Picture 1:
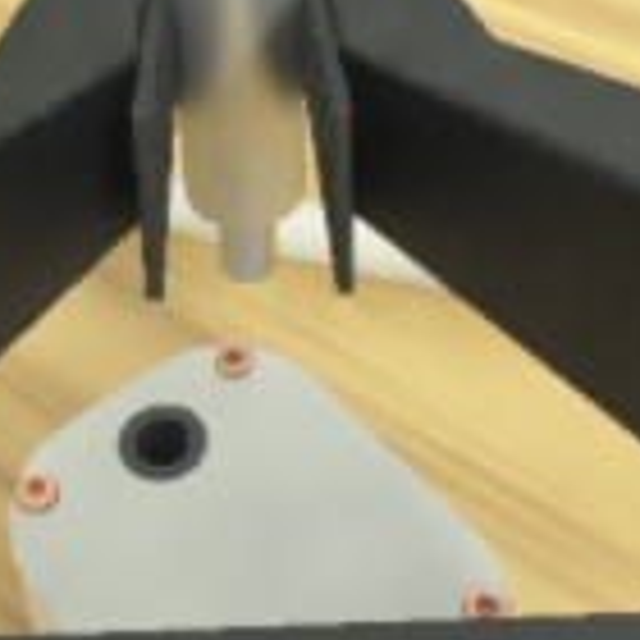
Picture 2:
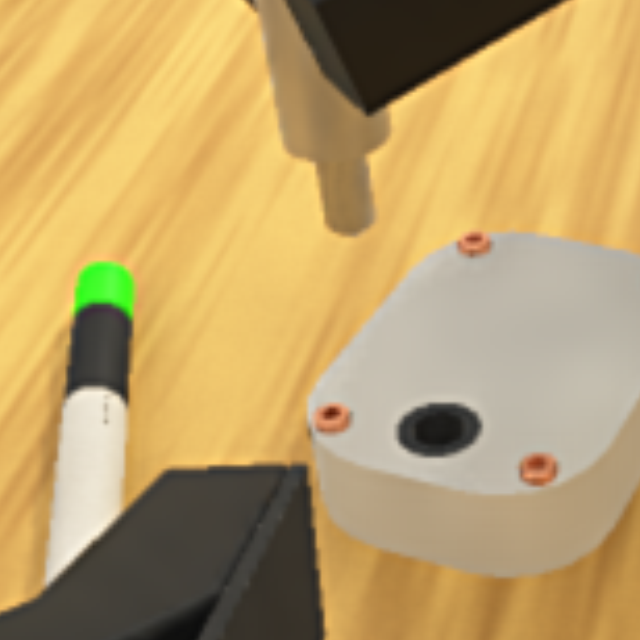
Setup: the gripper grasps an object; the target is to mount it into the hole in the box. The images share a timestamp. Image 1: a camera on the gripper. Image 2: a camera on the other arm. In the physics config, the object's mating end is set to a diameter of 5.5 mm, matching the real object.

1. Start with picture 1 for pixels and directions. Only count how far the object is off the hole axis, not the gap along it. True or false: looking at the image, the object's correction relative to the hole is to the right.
False

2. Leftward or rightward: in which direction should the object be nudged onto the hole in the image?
Leftward

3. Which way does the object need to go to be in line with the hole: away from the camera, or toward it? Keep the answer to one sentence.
It needs to go toward the camera.

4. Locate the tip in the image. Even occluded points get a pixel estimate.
[248, 268]

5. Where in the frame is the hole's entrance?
[162, 441]

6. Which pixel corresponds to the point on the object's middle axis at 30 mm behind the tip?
[237, 20]

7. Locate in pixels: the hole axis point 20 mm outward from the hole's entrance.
[145, 311]

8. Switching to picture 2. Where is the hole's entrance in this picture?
[438, 429]

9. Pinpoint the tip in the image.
[352, 227]

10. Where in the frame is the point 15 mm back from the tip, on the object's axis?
[331, 99]

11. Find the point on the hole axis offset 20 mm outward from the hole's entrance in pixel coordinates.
[419, 280]

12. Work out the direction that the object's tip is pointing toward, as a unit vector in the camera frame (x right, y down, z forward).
[0.06, 0.76, 0.65]

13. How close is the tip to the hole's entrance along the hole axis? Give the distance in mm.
22.2 mm

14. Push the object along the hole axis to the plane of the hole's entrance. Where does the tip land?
[377, 390]

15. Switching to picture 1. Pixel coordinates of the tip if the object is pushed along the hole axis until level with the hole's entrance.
[258, 415]
